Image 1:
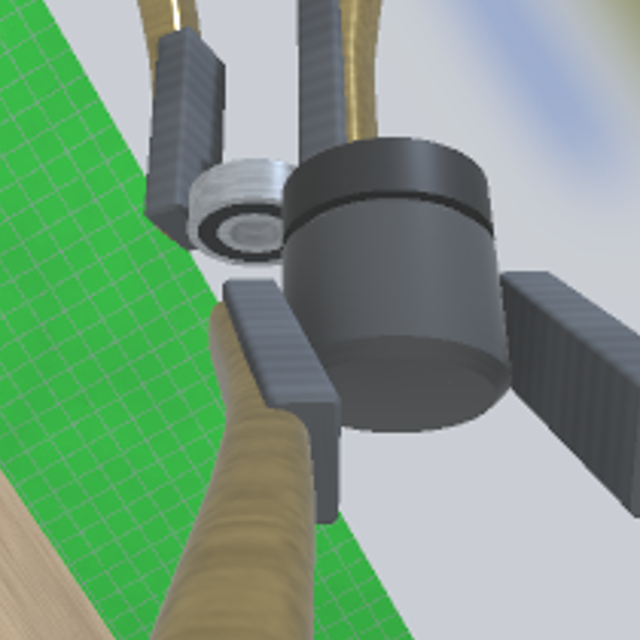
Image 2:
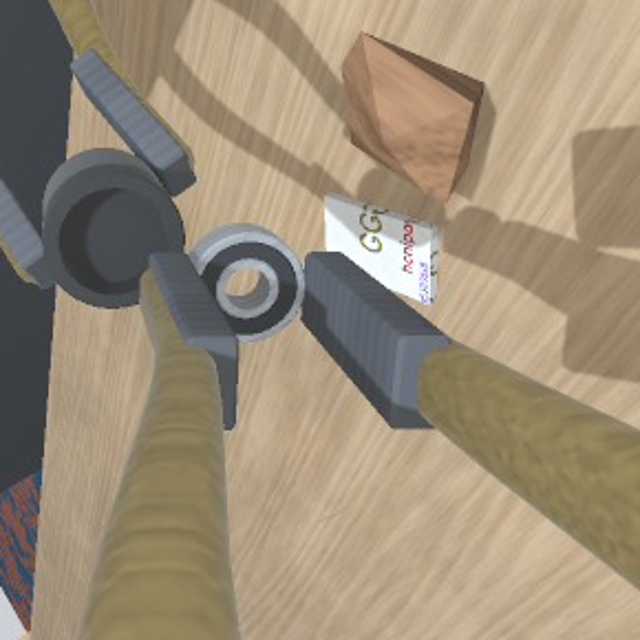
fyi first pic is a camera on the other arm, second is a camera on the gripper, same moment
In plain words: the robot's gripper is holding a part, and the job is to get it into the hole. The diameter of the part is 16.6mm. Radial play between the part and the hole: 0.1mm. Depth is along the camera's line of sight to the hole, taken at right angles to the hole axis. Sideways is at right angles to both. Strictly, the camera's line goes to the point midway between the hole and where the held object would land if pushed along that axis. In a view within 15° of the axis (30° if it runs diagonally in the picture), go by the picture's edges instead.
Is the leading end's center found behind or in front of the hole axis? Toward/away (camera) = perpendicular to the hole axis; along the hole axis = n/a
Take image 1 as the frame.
Behind
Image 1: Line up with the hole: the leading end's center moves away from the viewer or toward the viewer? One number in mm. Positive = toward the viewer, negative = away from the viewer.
12.3
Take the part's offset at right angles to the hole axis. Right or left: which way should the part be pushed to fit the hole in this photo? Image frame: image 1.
It should be pushed to the right.
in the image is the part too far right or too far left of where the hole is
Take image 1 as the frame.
too far left
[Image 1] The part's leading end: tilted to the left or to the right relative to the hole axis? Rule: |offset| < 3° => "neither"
neither
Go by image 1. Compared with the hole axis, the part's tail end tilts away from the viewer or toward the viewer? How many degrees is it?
0°
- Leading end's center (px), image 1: [254, 233]
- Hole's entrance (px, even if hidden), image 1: [382, 193]
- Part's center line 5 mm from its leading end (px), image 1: [255, 199]
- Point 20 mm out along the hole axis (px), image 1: [374, 53]
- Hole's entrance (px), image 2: [113, 242]
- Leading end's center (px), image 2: [238, 276]
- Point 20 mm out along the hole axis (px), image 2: [127, 286]
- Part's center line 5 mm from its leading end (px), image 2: [246, 287]
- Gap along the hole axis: 2.5 mm
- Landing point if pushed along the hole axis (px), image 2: [234, 270]
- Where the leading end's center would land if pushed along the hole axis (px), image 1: [254, 251]
